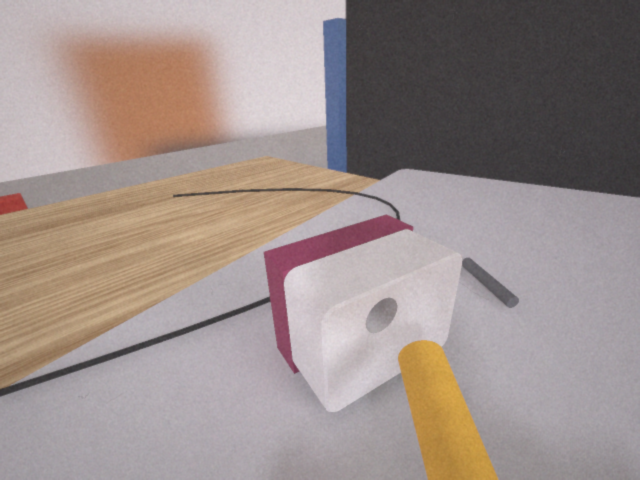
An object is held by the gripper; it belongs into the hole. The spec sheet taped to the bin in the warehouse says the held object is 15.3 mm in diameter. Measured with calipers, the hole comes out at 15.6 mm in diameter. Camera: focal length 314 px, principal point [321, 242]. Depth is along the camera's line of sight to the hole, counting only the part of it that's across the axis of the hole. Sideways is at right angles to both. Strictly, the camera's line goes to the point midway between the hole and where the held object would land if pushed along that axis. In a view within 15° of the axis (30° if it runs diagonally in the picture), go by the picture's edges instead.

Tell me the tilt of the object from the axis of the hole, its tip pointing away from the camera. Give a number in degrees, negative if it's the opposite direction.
21

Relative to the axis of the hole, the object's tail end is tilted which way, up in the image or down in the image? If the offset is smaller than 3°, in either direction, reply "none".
down

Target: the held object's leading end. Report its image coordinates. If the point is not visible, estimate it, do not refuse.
[420, 357]

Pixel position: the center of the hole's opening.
[381, 315]

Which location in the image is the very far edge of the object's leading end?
[431, 370]

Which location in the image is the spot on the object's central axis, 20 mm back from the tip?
[439, 413]

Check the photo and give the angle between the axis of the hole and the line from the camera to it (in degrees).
56

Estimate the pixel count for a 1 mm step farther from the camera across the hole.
1.5

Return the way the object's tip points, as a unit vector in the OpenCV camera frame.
[0.02, -0.46, 0.89]

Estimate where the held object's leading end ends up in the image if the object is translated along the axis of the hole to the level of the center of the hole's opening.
[380, 322]
